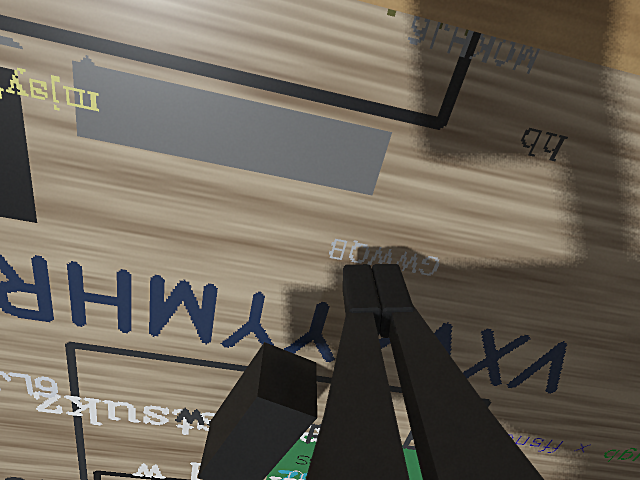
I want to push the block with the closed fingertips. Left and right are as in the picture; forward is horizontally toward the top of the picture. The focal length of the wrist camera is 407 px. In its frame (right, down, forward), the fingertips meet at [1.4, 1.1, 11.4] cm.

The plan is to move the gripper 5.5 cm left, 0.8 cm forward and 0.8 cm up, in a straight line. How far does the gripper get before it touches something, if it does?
All the way

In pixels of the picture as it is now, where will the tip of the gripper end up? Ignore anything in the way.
[156, 273]

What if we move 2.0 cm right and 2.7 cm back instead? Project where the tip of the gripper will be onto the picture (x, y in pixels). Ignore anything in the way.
[429, 347]

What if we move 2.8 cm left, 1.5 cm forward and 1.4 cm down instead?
[271, 209]

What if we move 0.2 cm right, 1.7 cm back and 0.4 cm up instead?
[374, 333]

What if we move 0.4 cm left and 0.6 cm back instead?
[354, 294]
